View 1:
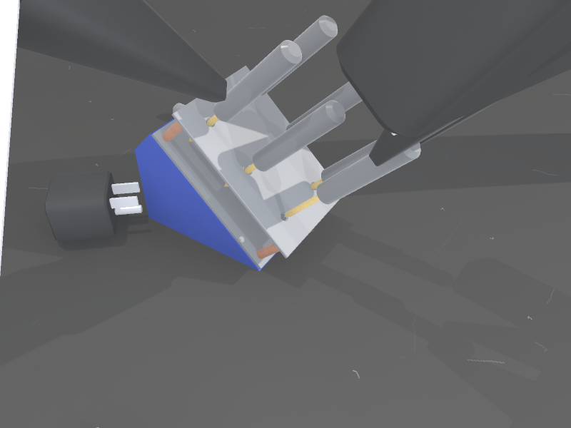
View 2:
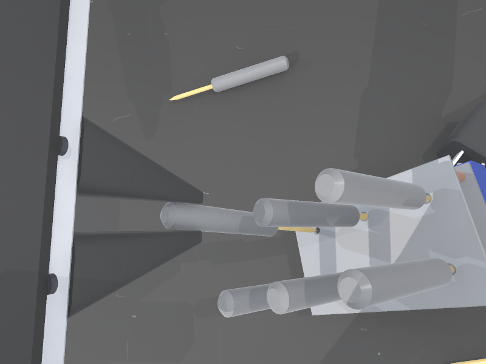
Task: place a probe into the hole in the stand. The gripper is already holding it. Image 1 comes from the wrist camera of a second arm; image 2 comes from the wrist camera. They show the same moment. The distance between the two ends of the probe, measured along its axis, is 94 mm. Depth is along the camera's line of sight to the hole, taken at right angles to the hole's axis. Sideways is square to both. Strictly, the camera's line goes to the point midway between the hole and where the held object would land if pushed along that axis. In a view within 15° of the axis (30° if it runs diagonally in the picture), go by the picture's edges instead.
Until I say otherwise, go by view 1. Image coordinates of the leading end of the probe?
(284, 216)
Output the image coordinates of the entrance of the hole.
(284, 216)
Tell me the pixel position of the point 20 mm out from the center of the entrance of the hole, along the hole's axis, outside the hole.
(308, 204)
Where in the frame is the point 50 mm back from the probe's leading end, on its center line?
(343, 183)
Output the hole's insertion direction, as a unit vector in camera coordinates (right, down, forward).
[-0.58, 0.30, 0.76]
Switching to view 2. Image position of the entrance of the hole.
(316, 230)
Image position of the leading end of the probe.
(316, 230)
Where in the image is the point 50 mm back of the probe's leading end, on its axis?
(250, 223)
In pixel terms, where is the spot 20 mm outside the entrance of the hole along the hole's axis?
(292, 230)
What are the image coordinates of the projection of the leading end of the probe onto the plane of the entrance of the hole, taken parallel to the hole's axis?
(316, 230)
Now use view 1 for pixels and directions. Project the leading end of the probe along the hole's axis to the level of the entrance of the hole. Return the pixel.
(284, 216)
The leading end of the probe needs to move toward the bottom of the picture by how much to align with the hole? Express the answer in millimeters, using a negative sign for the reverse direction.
0.0
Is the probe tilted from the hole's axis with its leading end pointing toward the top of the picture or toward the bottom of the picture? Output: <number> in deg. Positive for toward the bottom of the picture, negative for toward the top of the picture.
1.5
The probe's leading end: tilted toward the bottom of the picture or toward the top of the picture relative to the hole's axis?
down
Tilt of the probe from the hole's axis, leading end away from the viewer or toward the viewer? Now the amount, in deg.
away, 3.9°
